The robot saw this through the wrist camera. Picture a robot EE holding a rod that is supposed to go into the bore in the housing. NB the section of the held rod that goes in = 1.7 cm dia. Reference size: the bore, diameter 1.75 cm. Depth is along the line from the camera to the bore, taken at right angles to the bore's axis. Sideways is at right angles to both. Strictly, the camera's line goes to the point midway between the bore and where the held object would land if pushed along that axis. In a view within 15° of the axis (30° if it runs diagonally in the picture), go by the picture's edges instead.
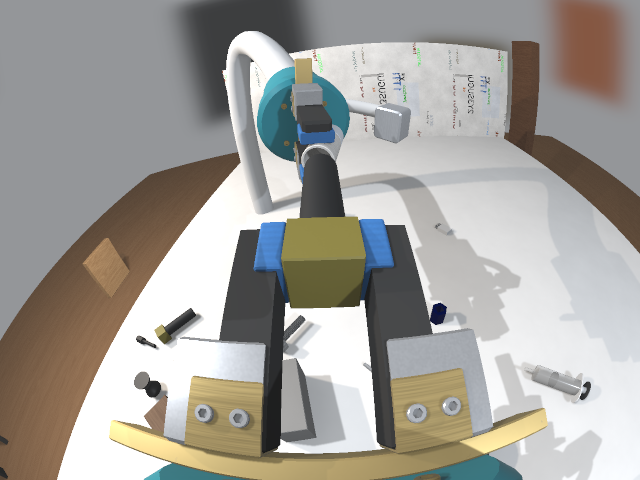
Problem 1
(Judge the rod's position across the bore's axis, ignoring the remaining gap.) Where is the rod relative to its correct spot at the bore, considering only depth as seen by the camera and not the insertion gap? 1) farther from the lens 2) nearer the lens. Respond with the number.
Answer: 2
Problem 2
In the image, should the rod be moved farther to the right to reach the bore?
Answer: No
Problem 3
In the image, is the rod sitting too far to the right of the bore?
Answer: Yes
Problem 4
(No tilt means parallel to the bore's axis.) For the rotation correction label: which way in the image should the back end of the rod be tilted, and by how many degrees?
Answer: Left, 10°
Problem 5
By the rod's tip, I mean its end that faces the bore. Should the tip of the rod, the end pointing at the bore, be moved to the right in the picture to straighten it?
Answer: Yes
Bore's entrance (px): [317, 161]
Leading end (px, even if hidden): [320, 167]
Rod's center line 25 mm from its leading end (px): [321, 190]
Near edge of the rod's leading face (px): [326, 156]
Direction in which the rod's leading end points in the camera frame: [-0.01, -0.64, 0.77]
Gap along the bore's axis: 21.9 mm
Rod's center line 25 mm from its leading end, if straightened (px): [311, 188]
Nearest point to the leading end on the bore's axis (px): [310, 175]
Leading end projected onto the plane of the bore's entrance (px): [326, 154]
